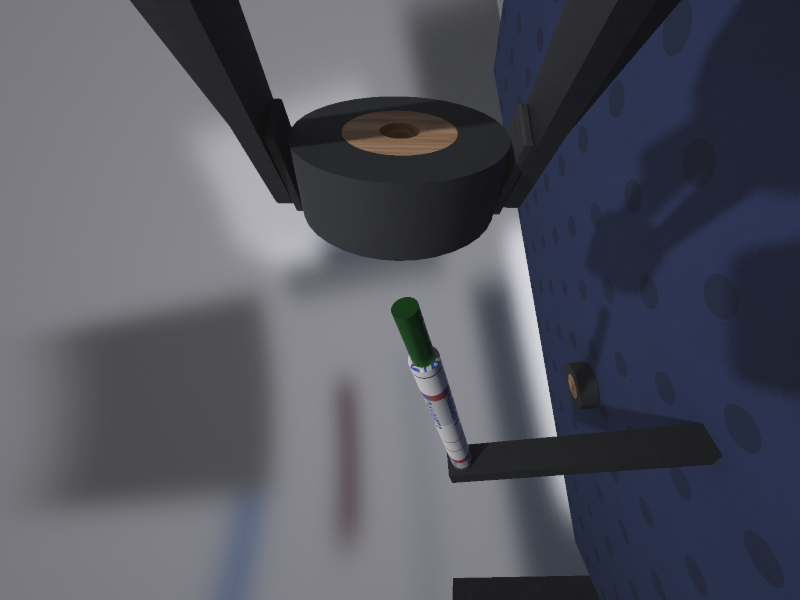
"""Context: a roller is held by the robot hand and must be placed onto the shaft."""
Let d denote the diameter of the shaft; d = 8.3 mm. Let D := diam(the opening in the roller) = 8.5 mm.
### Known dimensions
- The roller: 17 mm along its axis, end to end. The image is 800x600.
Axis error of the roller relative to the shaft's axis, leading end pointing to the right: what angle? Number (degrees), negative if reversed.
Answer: -15
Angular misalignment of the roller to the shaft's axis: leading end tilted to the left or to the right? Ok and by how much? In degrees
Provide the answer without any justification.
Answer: left, 15°
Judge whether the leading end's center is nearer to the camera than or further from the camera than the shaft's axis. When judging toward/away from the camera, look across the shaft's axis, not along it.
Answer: further
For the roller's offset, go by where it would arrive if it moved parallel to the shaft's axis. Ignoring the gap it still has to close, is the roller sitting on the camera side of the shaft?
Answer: No
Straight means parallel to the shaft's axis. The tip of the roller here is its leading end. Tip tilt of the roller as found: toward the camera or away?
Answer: As found, the tip is tilted 3° away from the camera.
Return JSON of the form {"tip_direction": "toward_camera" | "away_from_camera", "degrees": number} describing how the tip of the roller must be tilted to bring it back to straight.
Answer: {"tip_direction": "toward_camera", "degrees": 3}
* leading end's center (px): (398, 203)
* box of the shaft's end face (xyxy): [390, 297, 418, 318]
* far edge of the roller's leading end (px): (383, 162)
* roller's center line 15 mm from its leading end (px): (399, 139)
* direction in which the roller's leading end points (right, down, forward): [-0.02, 0.69, 0.72]
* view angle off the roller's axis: 59°
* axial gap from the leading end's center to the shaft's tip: 2.8 cm
